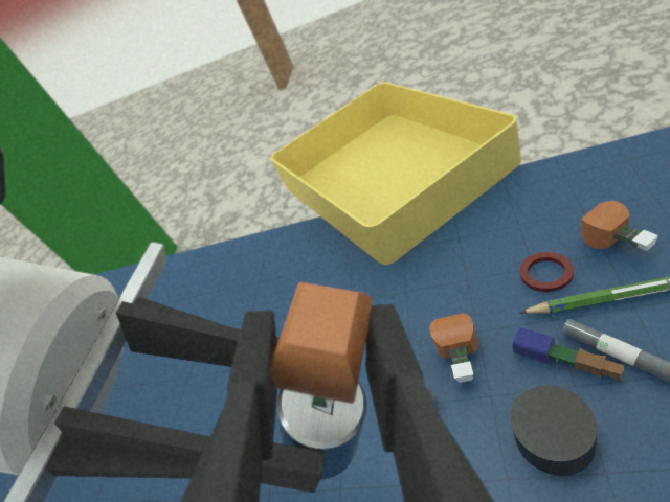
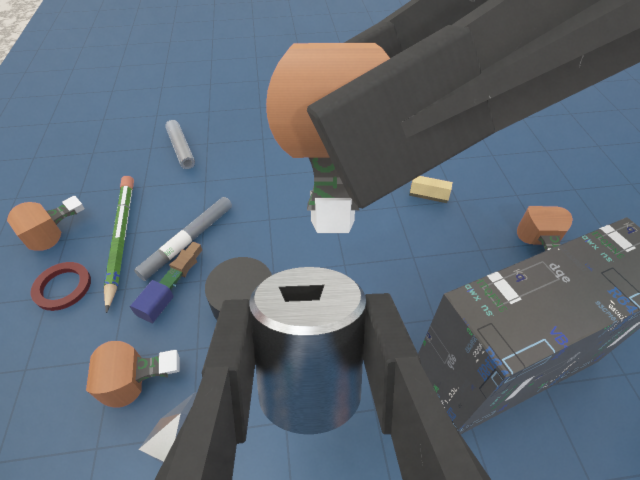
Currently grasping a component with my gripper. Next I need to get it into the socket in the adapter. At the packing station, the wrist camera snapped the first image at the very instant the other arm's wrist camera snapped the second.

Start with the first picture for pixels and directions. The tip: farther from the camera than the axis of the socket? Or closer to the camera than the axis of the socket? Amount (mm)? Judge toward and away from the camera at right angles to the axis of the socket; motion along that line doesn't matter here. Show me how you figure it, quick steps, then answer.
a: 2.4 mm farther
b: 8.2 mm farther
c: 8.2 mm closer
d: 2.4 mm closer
The first picture: tip at (323, 394), socket at (324, 396)
The second picture: tip at (332, 227), socket at (301, 293)
Let g be the gap along the axis, d the offset away from the first picture's camera, and s the offset to the right in the first picture
s ≈ -0.2 mm
In the first picture it looks 0.4 mm out along the axis: 0.42 g + 0.91 d = 0.4
In the second picture it looks 16.0 mm out along the axis: 0.84 g - 0.04 d + 0.55 s = 16.0
Solving: g = 18.8 mm, d = -8.2 mm
So: c
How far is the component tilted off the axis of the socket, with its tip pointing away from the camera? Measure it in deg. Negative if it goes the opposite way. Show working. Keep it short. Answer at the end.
If it were straight, the component would be seen about 25° from end-on
It's seen about 25° from end-on
Its back end leans 25 - 25 = 0°
So: 0
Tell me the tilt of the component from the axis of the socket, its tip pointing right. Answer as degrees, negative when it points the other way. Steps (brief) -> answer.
Tip at (323, 394)
30 mm back along its center line: (323, 342)
If it were straight, that would be at (328, 343)
The difference has a component of 4.5 px left
At about 3.91 px/mm, that's 4.5 / 3.91 = 1.2 mm
Its back end leans asin(1.2 / 30) = 2° that way, so its tip points right
So: 2
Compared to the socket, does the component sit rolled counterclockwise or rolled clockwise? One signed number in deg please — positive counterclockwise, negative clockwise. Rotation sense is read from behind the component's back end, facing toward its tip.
-4
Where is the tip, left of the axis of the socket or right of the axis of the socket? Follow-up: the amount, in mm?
Left, 0.2 mm
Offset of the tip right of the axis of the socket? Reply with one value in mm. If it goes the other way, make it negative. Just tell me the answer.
-0.2
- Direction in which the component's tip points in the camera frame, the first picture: [-0.02, 0.68, 0.73]
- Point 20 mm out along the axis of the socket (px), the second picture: (299, 225)
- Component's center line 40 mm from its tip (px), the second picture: (334, 54)
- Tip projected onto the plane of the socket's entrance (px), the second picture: (332, 291)
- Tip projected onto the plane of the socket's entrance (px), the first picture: (321, 419)
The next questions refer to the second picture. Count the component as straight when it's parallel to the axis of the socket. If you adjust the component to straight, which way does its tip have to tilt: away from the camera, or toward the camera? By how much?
Toward the camera, 2 degrees
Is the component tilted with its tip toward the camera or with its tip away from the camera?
It's tilted 2° with its tip away from the camera.
